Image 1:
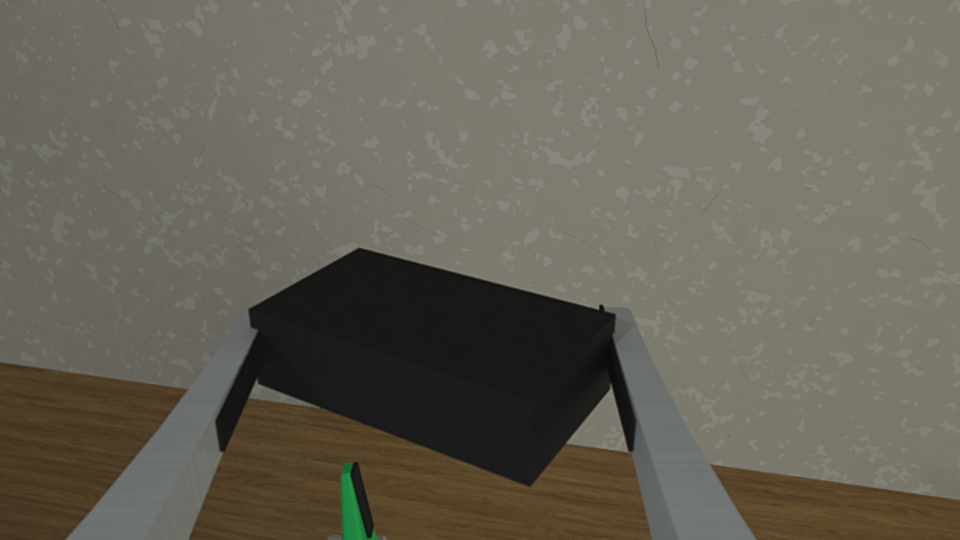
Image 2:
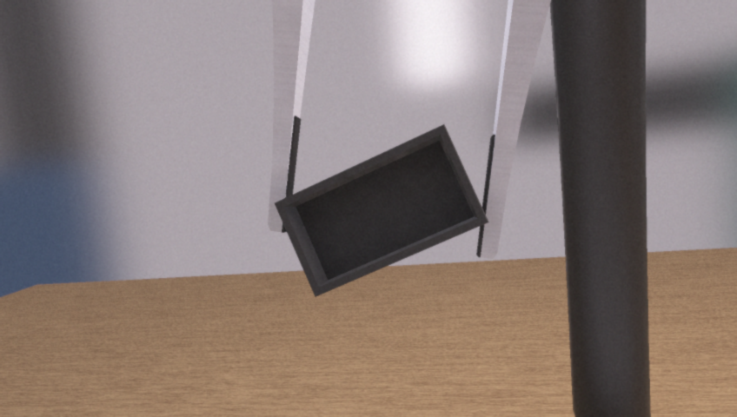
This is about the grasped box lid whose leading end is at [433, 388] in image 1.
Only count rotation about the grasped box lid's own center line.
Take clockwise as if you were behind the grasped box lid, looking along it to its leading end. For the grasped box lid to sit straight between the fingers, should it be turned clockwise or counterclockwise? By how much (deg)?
Counterclockwise, 31 deg
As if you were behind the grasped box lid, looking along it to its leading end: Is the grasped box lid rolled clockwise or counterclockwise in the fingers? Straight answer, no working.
Clockwise
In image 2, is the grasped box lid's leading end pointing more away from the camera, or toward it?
Toward
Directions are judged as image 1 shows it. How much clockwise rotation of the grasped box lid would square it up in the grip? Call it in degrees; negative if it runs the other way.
-31
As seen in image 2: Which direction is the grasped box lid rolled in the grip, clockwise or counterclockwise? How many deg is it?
Counterclockwise, 31 deg
